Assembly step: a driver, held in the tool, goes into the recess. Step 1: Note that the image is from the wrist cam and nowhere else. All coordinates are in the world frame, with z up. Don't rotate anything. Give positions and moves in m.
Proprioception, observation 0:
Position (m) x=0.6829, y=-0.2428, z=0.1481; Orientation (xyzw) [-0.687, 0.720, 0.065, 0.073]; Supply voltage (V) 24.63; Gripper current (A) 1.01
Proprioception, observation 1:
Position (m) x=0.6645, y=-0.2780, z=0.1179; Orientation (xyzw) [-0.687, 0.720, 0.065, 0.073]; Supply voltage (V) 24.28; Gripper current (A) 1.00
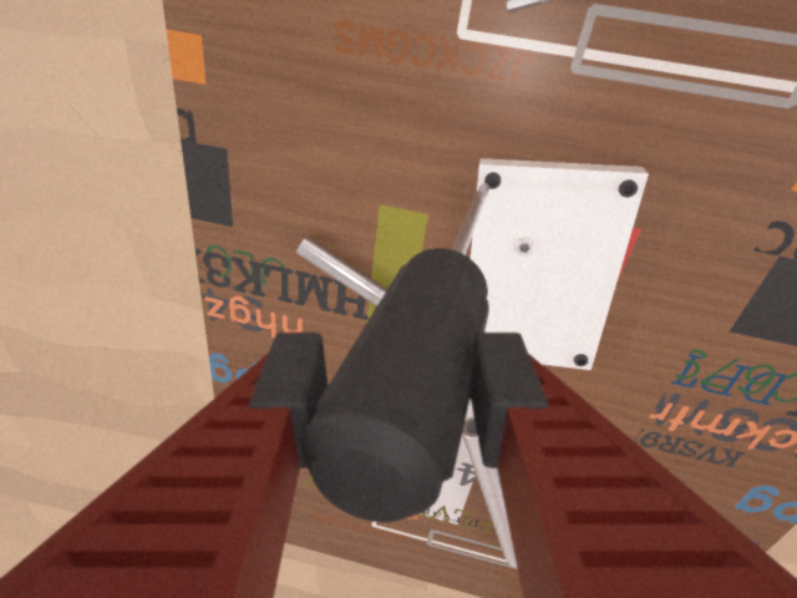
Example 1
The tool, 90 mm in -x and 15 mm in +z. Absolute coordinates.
x=0.5745, y=-0.2780, z=0.1329

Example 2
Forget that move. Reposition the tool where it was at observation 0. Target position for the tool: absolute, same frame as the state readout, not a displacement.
x=0.6829, y=-0.2428, z=0.1481

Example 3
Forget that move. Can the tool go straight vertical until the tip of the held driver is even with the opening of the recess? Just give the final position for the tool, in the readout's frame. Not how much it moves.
x=0.6645, y=-0.2780, z=0.1147
